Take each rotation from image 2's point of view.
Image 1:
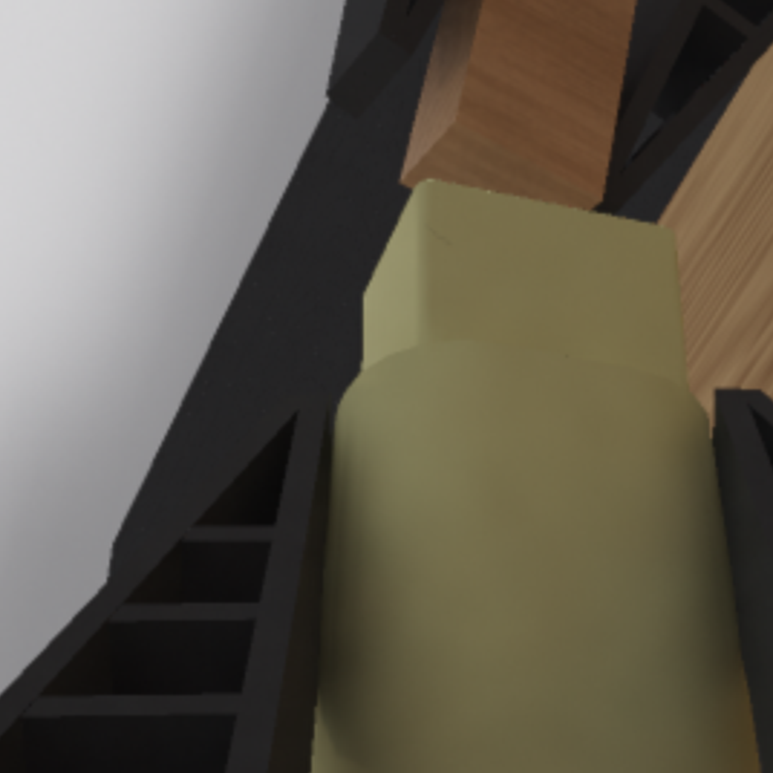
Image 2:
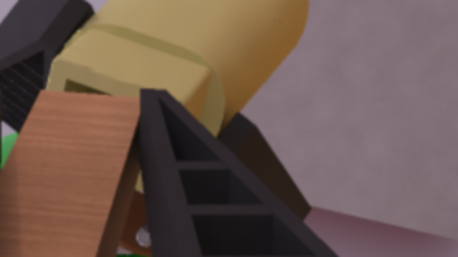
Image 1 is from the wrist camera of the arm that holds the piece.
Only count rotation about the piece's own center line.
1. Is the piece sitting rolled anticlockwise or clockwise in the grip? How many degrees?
anticlockwise, 18°

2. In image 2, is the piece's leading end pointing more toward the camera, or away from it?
toward

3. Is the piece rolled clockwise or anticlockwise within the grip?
anticlockwise
